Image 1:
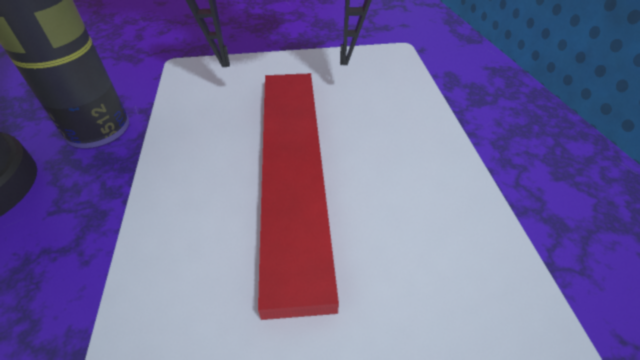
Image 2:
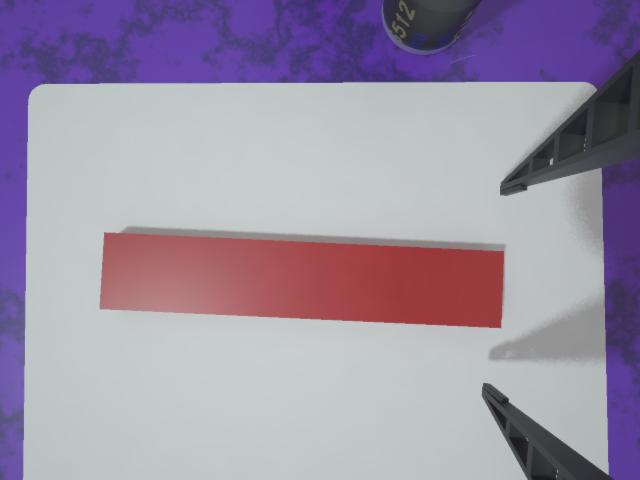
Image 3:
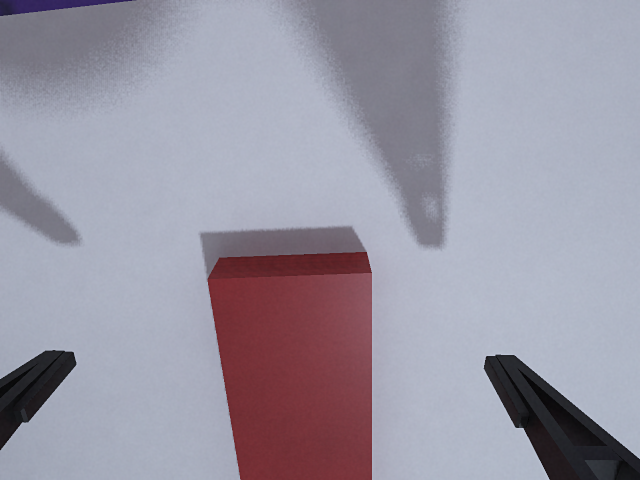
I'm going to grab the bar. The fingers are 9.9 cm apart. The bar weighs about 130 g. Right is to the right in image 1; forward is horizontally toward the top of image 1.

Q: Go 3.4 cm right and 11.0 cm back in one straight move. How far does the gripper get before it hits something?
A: All the way
